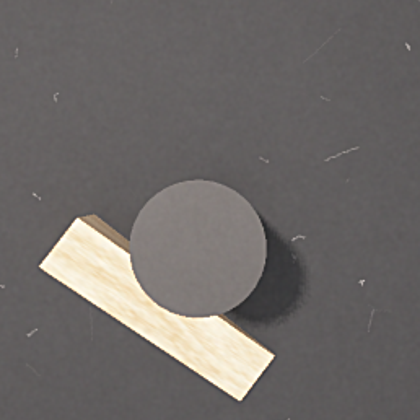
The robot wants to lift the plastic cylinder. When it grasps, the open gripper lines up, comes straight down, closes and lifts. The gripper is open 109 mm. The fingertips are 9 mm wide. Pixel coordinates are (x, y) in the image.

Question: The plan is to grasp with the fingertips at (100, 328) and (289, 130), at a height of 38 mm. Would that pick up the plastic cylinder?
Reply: Yes
